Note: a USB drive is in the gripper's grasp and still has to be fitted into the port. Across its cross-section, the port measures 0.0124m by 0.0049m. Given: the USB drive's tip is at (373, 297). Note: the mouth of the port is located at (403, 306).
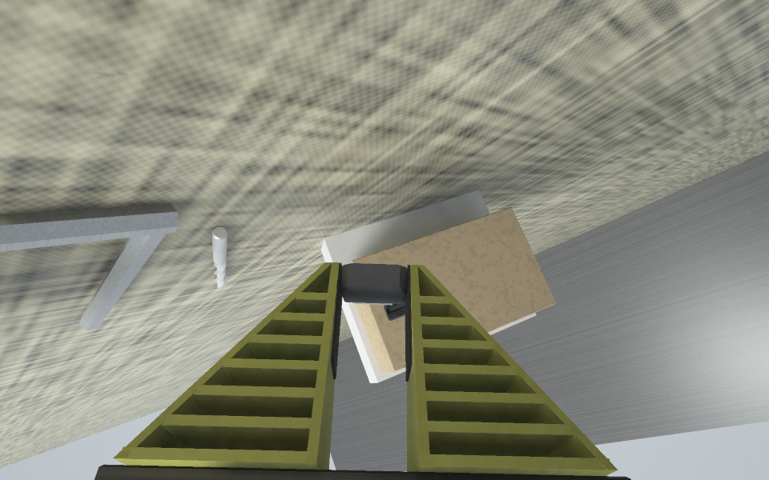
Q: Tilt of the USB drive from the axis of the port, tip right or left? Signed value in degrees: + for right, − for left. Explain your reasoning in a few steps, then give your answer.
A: Tip at (373, 297)
30 mm back along its center line: (374, 277)
If it were straight, that would be at (395, 276)
The difference has a component of 20.7 px left
At about 3.93 px/mm, that's 20.7 / 3.93 = 5.3 mm
Its tail end leans asin(5.3 / 30) = 10° that way, so its tip points right
=> 10
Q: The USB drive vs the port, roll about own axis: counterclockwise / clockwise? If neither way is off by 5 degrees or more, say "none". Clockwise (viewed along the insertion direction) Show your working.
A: Across its tip, its midline runs from (354, 296) to (392, 298)
Matched to the port, that would run from (355, 304) to (391, 290)
So it's rolled about 23° clockwise
=> clockwise
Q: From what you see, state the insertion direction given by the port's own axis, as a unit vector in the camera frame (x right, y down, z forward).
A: [-0.20, 0.29, 0.93]
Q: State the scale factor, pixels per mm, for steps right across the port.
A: 2.8
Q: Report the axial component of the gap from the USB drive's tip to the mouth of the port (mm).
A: 15.3 mm
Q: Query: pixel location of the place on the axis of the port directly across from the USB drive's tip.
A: (415, 299)
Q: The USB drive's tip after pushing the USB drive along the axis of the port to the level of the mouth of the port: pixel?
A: (365, 305)
